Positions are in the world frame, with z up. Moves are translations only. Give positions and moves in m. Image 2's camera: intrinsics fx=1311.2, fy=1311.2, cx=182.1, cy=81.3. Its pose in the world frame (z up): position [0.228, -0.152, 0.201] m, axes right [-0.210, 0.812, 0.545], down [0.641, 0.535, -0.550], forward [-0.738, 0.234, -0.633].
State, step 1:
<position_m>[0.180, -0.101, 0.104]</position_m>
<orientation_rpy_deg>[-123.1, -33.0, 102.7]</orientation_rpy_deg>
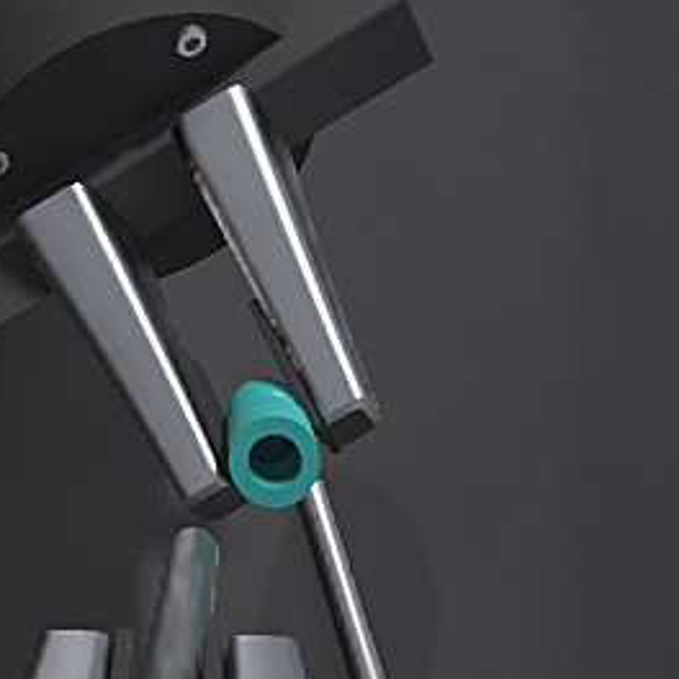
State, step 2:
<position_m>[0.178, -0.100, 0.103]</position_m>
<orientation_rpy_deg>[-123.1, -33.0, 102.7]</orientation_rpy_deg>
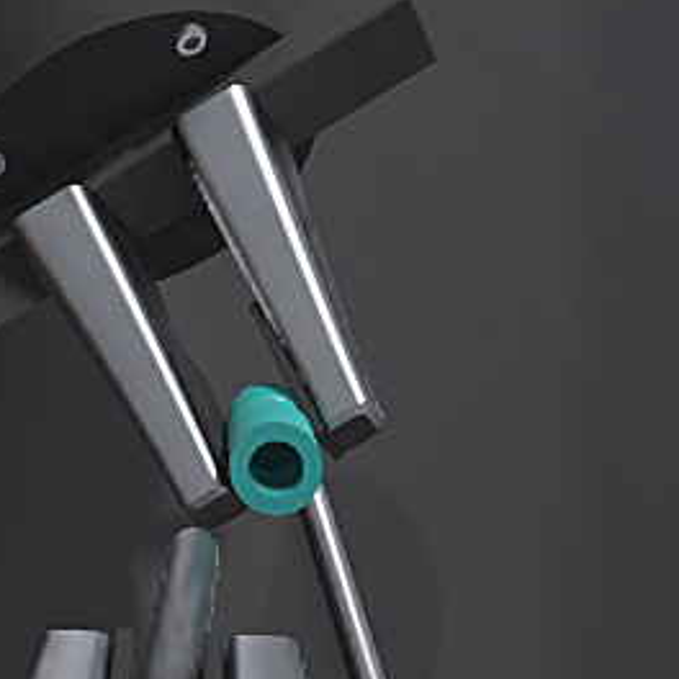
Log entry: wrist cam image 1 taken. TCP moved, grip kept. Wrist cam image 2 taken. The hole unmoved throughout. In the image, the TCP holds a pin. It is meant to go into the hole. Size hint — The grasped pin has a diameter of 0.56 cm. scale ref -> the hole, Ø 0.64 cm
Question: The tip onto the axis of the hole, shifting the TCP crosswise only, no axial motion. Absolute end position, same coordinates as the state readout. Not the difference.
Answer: [0.172, -0.096, 0.112]
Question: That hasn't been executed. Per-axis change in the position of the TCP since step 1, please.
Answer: [-0.002, 0.001, -0.001]
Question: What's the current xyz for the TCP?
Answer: [0.178, -0.100, 0.103]
